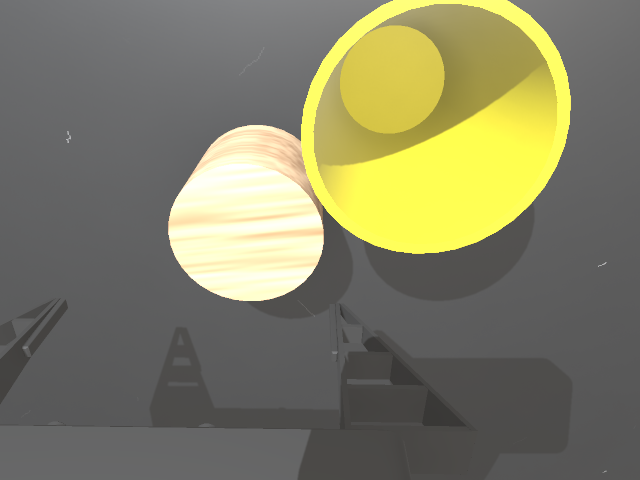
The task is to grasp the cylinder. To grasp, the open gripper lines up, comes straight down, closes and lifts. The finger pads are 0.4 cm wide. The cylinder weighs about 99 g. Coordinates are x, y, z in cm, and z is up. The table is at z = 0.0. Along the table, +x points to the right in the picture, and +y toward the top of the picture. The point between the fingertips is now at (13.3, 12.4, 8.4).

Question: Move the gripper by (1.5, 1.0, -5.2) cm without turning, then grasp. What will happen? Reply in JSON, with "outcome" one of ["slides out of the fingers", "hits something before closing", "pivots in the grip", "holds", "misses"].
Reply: {"outcome": "holds"}

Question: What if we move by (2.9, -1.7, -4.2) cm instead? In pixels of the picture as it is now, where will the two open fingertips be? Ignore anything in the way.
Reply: (182, 278) and (389, 282)

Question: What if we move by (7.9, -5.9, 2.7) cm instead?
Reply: (289, 476) and (542, 479)

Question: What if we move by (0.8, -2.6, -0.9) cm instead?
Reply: (113, 343) and (347, 347)

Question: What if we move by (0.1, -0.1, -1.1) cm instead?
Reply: (83, 286) and (330, 291)
